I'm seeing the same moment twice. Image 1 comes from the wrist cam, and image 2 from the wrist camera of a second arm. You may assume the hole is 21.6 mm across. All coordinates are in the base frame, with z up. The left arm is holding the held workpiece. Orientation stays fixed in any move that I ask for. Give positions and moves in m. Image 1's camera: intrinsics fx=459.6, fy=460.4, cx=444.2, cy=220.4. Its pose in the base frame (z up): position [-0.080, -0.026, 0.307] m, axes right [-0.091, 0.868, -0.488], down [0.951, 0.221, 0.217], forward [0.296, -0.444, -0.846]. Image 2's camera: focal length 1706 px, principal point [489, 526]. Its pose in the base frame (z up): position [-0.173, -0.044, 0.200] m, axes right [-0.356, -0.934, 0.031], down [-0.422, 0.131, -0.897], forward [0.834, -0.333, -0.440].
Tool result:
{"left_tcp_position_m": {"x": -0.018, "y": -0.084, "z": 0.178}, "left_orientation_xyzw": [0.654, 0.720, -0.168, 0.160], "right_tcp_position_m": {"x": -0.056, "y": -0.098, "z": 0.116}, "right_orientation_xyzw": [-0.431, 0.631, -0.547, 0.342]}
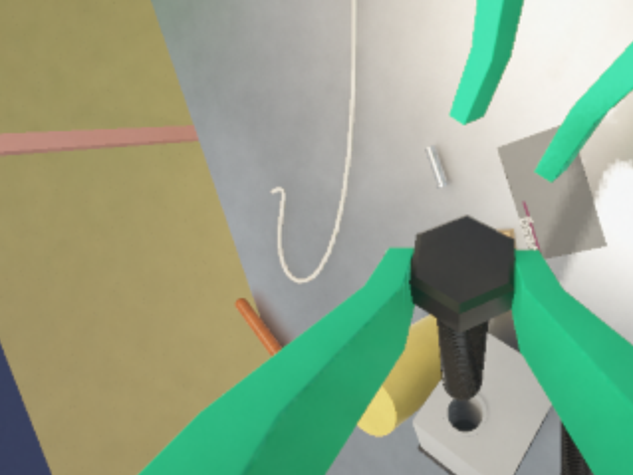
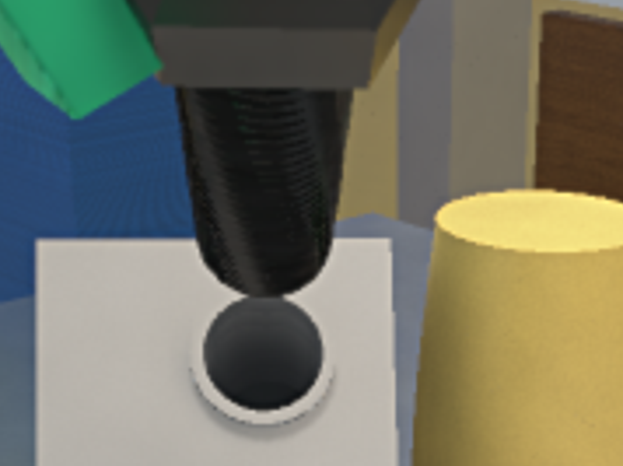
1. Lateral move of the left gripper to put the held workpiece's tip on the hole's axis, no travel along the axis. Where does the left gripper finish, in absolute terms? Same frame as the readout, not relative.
{"x": -0.018, "y": -0.082, "z": 0.177}
